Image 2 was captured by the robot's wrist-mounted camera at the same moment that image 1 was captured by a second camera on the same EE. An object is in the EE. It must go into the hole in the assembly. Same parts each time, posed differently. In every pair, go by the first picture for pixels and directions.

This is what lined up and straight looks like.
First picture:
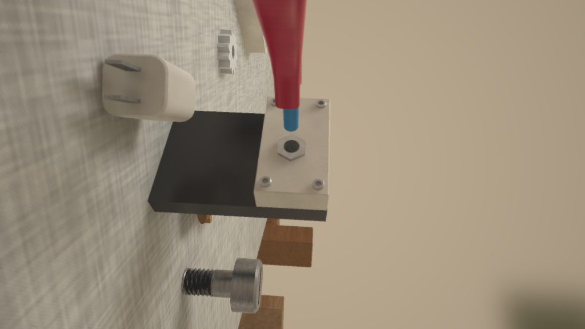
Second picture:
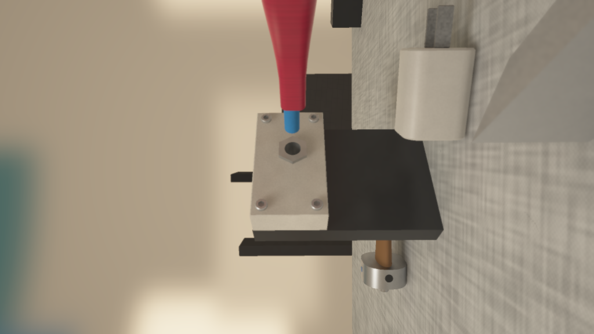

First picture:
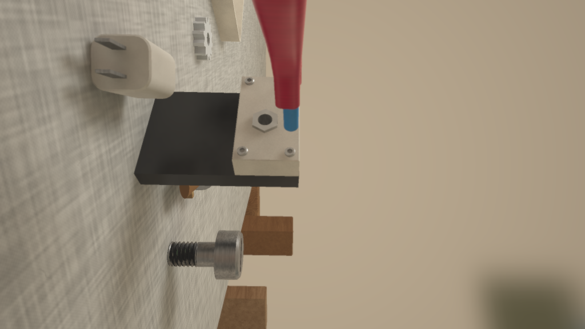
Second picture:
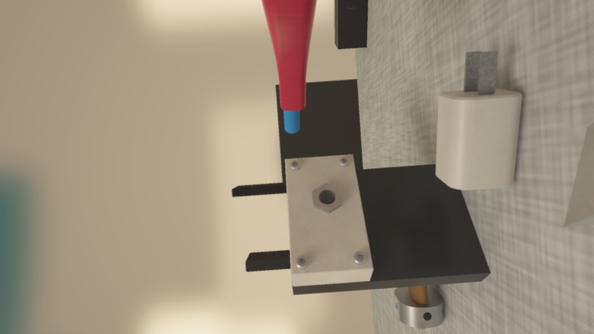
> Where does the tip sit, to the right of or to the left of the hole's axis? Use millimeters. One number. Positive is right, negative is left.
14

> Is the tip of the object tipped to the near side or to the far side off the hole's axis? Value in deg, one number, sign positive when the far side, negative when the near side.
-1
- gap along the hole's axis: 26 mm

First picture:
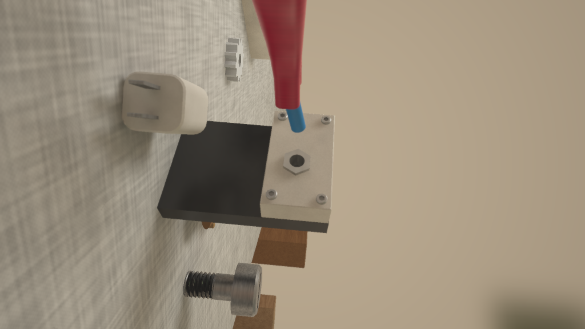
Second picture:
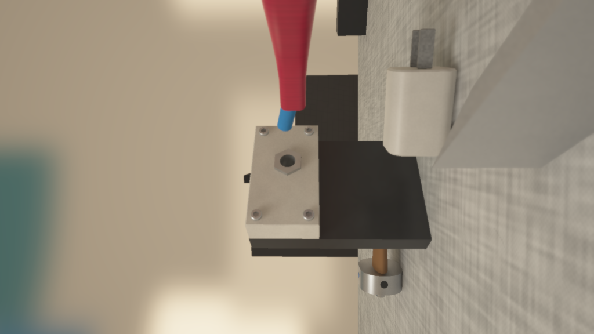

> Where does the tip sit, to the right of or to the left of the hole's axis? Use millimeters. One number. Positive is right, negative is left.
0

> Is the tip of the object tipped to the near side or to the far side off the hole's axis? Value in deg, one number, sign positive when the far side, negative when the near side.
-3
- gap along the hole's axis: 30 mm

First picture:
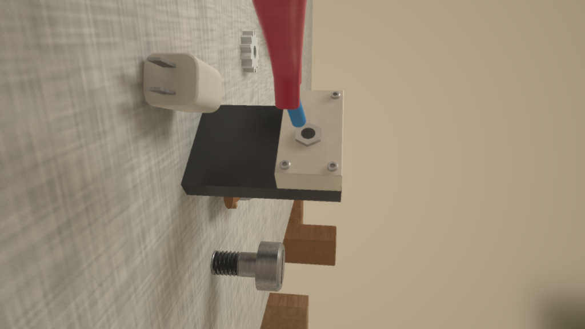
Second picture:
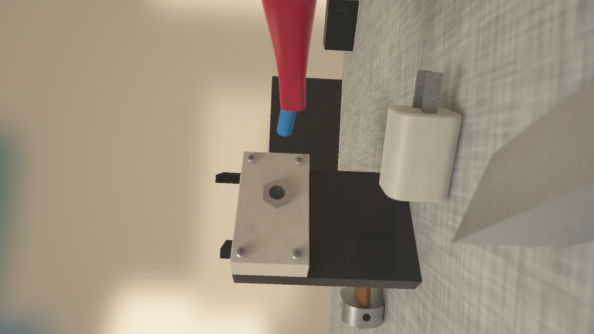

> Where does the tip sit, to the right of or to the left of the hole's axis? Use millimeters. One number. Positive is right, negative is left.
-5

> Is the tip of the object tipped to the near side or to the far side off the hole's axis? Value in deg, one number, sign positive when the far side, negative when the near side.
6
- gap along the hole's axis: 30 mm
